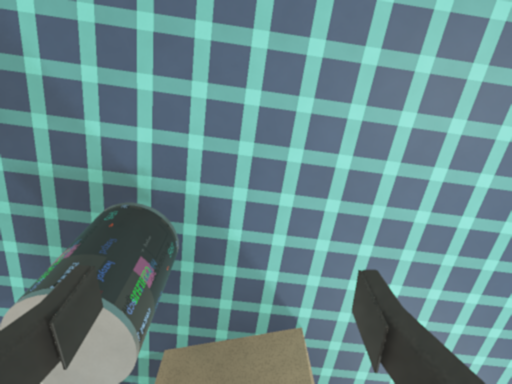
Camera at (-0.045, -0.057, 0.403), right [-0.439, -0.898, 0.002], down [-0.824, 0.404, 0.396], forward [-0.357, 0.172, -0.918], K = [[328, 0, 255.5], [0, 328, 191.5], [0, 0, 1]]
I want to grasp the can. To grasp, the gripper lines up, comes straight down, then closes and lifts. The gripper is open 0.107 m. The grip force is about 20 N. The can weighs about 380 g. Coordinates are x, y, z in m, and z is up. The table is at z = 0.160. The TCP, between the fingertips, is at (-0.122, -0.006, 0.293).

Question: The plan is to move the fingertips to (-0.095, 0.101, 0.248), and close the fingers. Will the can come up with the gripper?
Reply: No

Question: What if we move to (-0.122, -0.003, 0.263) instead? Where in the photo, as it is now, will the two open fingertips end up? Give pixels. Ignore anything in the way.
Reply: (119, 250) and (332, 253)
